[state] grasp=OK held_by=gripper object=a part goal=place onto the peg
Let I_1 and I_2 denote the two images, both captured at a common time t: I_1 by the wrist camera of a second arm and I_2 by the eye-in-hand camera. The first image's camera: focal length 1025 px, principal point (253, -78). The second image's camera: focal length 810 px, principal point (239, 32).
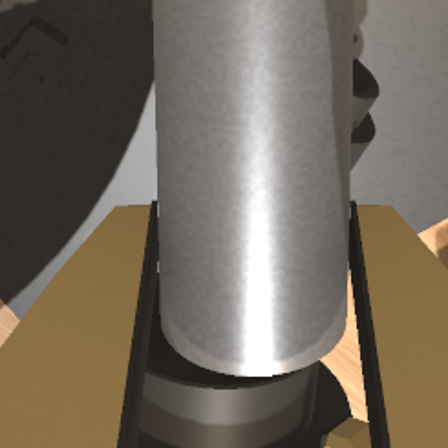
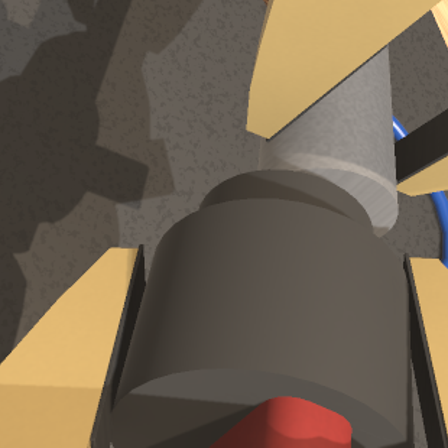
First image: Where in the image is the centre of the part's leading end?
(212, 320)
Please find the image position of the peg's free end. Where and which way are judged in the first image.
(253, 314)
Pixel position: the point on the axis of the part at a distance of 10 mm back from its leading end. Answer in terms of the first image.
(204, 393)
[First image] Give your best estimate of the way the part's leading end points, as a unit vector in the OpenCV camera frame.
[0.10, -0.98, -0.15]
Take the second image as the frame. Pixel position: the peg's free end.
(325, 211)
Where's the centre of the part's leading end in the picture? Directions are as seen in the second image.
(284, 230)
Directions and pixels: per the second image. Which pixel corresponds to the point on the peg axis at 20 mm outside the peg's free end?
(323, 331)
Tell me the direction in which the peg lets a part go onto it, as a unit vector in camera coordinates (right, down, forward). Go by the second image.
[0.09, -0.69, 0.71]
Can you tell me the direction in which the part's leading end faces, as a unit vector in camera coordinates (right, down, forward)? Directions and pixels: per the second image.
[0.13, -0.59, 0.80]
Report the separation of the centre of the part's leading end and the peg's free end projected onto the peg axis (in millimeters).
4
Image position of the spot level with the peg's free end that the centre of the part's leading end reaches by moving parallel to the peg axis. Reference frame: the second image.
(285, 211)
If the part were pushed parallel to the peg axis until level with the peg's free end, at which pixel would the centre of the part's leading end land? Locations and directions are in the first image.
(212, 295)
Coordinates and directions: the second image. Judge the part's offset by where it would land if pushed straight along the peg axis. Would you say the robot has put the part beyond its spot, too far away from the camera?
Yes
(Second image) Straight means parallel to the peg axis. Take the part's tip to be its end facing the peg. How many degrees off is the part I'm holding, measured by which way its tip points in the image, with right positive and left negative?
2°
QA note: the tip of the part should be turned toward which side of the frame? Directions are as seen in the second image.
Left
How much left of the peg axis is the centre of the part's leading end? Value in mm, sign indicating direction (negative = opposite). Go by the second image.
6
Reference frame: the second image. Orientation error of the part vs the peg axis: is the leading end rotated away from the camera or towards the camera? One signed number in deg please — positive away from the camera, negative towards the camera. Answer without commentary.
8
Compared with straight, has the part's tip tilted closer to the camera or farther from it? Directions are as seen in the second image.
Farther from the camera.
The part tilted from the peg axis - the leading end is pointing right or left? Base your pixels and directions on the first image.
Right
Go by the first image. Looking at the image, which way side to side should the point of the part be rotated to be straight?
Left
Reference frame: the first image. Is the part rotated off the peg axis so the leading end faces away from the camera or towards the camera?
Away
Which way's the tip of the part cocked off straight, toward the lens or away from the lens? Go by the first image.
Away
